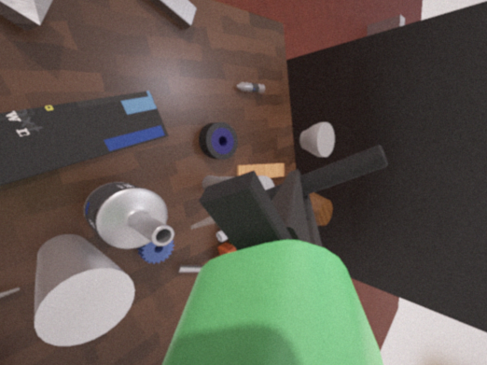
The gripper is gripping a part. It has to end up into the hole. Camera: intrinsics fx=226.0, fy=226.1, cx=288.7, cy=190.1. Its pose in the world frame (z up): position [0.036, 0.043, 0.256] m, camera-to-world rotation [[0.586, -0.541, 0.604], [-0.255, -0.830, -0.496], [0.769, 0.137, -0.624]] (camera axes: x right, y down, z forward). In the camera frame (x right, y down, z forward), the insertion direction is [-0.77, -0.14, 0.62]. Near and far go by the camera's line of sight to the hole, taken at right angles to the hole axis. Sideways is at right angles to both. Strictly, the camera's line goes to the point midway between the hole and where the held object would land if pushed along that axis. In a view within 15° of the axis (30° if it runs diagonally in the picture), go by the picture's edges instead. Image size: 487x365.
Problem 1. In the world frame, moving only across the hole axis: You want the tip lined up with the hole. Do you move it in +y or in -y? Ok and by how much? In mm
0.9 mm -y

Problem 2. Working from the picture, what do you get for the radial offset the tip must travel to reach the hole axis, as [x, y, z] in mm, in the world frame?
[-13.5, -0.9, 0.0]

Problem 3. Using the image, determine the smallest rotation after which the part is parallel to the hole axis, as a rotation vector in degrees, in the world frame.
[15, -27, 0]

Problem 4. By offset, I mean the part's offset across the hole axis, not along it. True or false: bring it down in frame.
True

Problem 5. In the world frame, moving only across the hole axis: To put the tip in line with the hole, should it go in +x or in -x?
-x

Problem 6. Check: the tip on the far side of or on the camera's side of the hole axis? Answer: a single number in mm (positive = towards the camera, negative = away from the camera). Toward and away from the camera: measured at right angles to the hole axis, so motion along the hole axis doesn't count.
-4.3

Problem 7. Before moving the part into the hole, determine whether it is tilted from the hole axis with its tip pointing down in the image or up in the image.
down

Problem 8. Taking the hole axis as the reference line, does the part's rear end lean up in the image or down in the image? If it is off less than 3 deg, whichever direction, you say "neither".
up
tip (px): (191, 227)
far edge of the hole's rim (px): (169, 239)
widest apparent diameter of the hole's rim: 17 px
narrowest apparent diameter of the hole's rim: 13 px
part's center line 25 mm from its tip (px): (220, 216)
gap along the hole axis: 15.5 mm
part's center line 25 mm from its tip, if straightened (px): (213, 237)
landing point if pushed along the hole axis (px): (180, 222)
